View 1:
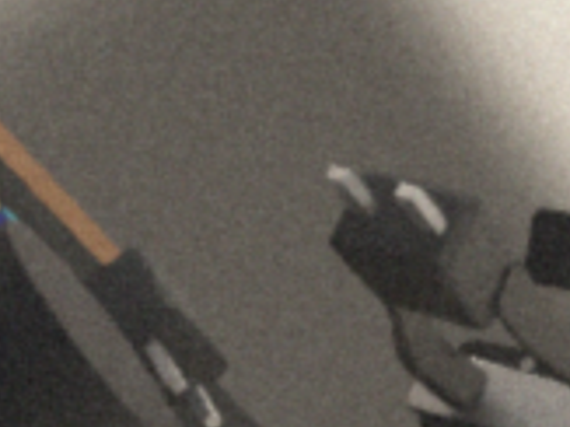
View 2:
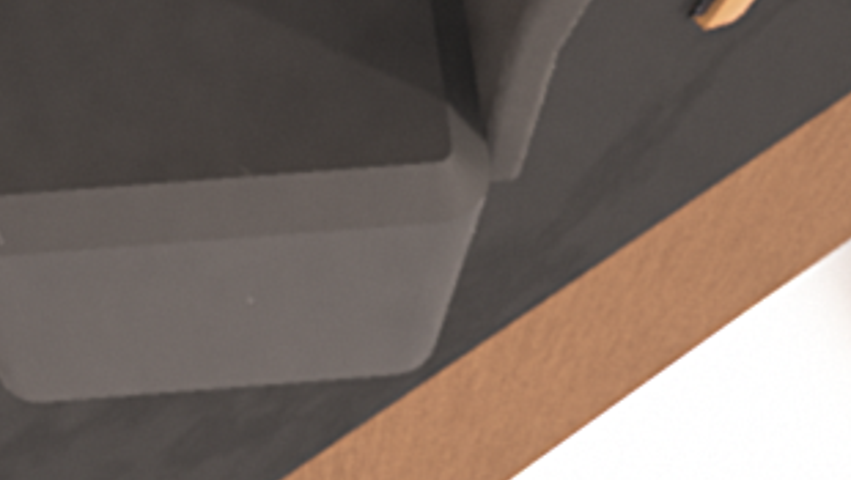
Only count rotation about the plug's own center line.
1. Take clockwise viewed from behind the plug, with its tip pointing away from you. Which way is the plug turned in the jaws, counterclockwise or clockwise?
Counterclockwise

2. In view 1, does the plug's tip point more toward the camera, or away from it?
Toward

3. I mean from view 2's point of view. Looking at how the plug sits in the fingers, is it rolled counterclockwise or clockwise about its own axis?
Counterclockwise

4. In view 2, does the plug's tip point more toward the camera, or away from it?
Away
